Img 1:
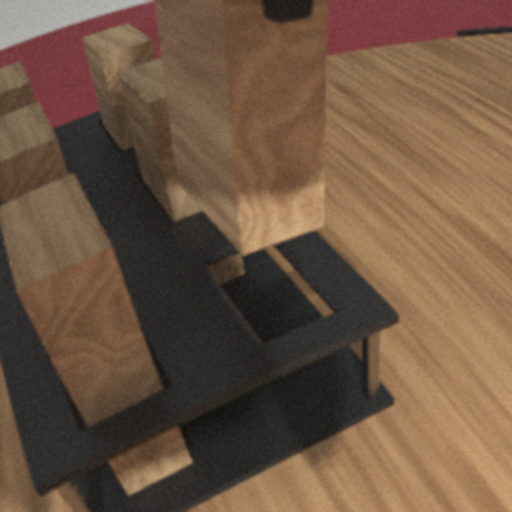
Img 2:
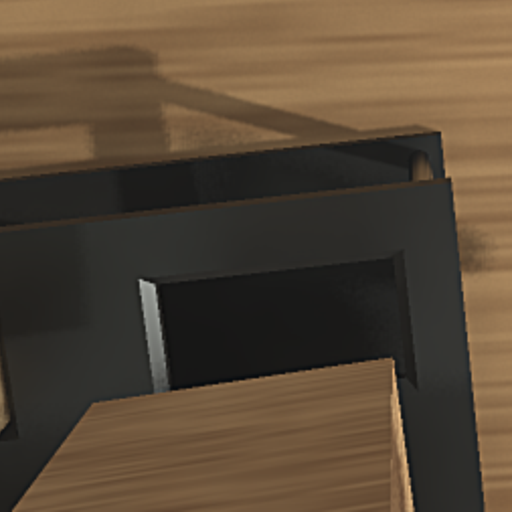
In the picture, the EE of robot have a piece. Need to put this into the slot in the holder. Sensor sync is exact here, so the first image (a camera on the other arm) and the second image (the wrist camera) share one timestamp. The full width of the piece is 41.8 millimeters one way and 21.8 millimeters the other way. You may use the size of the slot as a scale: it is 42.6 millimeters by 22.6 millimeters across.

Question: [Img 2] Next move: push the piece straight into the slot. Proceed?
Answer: Not yet. Tilt the piece's tail end 3° to the far side, pivoting on its tip. Move the piece 1.7 mm left and 2.0 mm to the near side. Then slide it straight in.

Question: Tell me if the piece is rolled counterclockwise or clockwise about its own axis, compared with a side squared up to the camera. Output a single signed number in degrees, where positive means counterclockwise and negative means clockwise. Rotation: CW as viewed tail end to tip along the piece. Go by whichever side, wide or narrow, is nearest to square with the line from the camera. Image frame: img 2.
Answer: 25

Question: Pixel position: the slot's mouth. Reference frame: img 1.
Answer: (265, 280)

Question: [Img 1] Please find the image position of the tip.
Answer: (246, 203)

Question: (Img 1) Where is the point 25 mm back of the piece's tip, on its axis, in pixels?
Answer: (239, 116)

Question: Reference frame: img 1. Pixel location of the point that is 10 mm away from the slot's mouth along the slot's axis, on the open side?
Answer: (261, 253)

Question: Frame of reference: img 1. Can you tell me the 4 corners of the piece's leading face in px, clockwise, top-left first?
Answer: (178, 184), (249, 161), (324, 227), (243, 255)

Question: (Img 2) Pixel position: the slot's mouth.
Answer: (280, 336)

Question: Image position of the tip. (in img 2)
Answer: (255, 455)

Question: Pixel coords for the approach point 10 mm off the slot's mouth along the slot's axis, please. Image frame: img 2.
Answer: (270, 366)

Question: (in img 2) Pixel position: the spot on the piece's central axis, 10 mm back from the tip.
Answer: (240, 504)

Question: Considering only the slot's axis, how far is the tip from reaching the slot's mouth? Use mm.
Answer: 28.6 mm

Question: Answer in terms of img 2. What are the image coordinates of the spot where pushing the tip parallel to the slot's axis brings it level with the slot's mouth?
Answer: (286, 349)

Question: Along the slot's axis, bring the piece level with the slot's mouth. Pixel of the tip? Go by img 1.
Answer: (258, 285)
